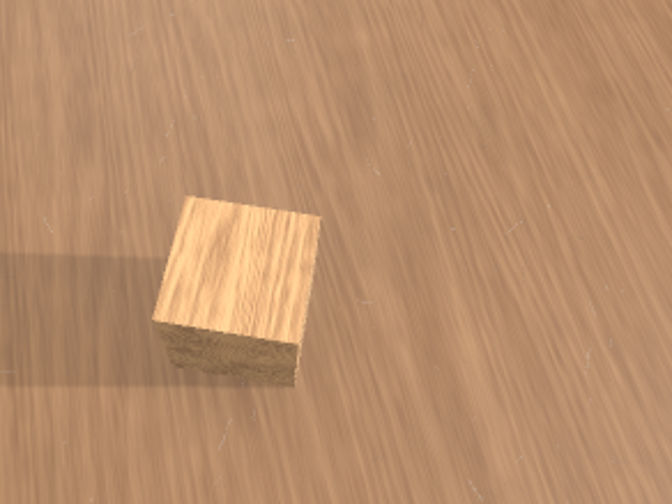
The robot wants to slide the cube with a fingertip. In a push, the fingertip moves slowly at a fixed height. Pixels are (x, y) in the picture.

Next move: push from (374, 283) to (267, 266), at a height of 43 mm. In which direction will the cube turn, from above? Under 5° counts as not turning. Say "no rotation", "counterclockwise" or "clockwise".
counterclockwise
